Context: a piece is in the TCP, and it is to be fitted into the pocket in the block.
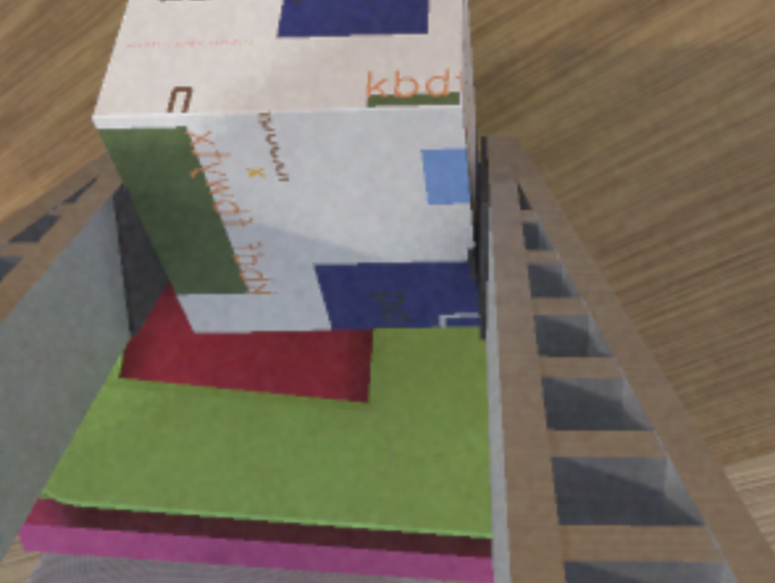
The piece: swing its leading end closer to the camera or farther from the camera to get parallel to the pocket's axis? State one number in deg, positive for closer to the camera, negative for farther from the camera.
-1

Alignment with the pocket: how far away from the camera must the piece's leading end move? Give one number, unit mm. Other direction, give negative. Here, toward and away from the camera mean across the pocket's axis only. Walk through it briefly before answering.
Leading end at (344,259), pocket at (256,320)
Gap along the axis ≈ 34.2 mm
Pushed straight in, it lands at (315,381)
Its miss has a component of 51.6 px closer to the camera
Scale that way ≈ 5.69 px/mm
Offset = 51.6 / 5.69 = 9.1 mm
Answer: +9.1

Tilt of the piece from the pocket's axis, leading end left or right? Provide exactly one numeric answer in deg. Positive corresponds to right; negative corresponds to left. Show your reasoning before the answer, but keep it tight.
Leading end at (344,259)
30 mm back along its center line: (303,95)
If it were straight, that would be at (380,105)
The difference has a component of 77.4 px left
At about 9.47 px/mm, that's 77.4 / 9.47 = 8.2 mm
Its rear end leans asin(8.2 / 30) = 16° that way, so its leading end points right
Answer: +16

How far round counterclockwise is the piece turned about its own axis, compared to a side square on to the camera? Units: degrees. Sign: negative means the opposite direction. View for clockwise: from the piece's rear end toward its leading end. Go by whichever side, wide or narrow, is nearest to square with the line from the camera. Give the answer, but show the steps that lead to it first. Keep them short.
Across its leading end, its midline runs from (209,262) to (480,256)
Square to the camera, that would run from (208,293) to (475,227)
So it's rolled about 16° clockwise
Answer: -16

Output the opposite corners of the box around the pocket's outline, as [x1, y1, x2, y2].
[117, 243, 378, 400]

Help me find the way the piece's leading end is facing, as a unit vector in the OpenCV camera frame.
[0.05, 0.62, 0.79]
